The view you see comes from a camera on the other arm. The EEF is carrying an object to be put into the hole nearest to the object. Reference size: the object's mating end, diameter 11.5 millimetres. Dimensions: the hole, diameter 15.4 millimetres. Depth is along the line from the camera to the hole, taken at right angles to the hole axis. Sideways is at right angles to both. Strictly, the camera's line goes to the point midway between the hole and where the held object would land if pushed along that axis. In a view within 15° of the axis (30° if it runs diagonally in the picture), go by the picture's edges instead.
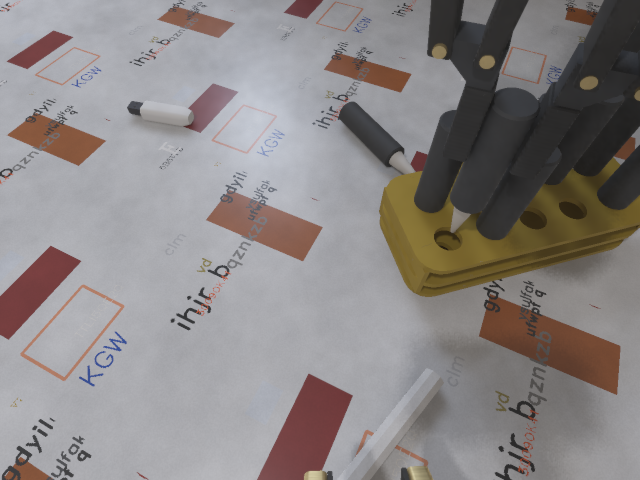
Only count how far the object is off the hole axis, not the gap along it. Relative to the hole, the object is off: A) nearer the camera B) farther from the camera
B
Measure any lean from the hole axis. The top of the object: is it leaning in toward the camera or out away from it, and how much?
In toward the camera, 3 degrees
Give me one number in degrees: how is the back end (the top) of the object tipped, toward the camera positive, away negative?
+3°
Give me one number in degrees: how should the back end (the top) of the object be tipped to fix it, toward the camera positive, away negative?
-3°
